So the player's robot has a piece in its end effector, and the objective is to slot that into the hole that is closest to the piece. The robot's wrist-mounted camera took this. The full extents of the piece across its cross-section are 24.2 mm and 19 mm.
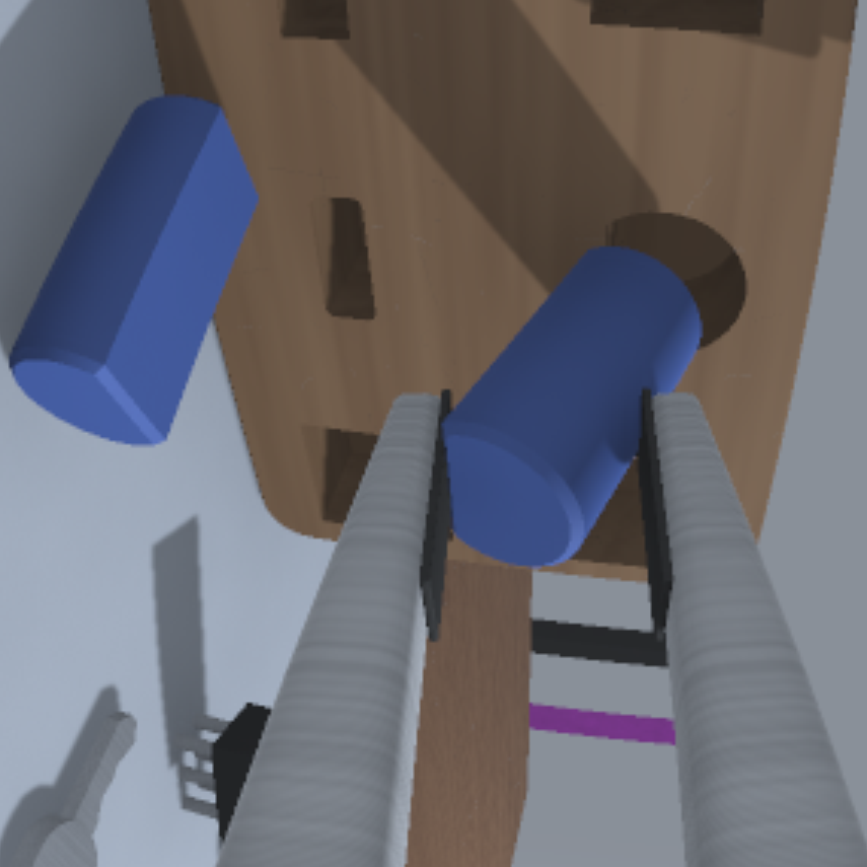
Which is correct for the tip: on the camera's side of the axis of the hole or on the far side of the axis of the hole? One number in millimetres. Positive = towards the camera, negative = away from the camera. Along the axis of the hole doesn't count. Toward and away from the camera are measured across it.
-2.6

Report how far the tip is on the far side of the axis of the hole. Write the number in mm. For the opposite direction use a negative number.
2.6

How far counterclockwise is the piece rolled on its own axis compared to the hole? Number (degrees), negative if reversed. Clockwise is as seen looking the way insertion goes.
0

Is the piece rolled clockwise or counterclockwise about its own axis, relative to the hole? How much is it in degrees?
0°

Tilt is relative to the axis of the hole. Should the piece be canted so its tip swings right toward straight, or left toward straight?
Left

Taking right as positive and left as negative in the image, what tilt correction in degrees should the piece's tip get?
-18°
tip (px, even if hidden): (629, 310)
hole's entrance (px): (658, 288)
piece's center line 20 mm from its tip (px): (575, 387)
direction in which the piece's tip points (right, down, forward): [0.46, -0.48, 0.75]
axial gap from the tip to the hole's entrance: 3.2 mm
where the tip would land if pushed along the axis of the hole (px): (631, 298)
